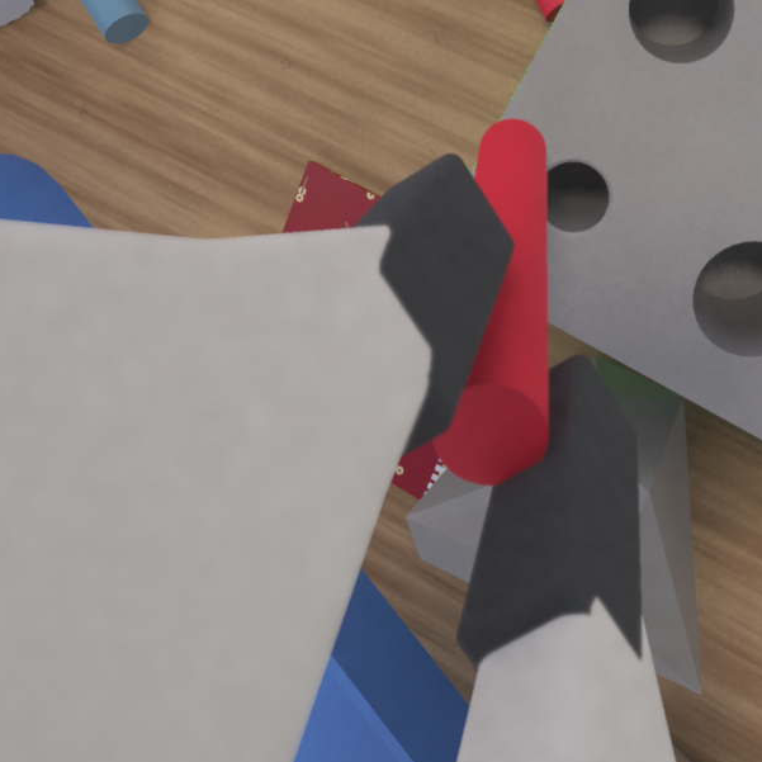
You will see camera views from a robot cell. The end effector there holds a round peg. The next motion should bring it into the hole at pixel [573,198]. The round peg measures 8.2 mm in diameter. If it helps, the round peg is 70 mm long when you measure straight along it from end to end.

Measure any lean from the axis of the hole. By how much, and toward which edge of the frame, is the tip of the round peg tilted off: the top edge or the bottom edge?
7° toward the top edge

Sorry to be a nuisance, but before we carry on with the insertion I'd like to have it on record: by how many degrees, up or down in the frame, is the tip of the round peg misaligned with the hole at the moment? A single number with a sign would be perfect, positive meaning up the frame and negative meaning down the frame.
+7°

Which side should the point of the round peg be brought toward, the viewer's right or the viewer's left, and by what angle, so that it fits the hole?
The viewer's right, 3°

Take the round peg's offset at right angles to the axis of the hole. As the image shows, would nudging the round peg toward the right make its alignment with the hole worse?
No

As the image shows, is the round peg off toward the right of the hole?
No

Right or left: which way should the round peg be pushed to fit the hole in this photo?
It should be pushed to the right.

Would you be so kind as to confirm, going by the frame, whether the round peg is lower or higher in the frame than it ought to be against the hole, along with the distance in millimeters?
Higher, 8.8 mm
